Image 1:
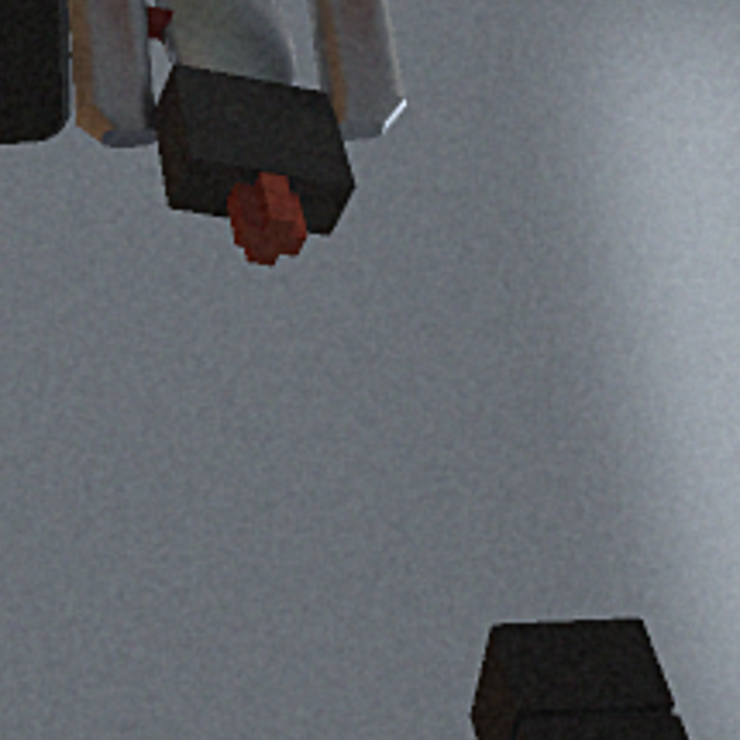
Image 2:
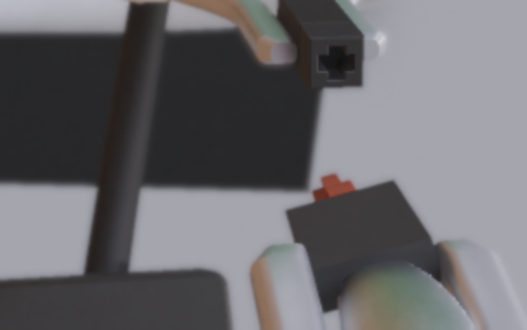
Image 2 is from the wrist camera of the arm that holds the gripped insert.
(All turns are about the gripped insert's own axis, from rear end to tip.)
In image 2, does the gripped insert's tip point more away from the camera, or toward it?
away
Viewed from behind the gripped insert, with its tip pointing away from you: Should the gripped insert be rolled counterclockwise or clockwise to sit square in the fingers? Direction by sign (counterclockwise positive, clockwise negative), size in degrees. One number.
-16
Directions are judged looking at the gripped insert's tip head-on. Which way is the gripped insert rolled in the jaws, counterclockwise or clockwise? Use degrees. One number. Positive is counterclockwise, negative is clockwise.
-16
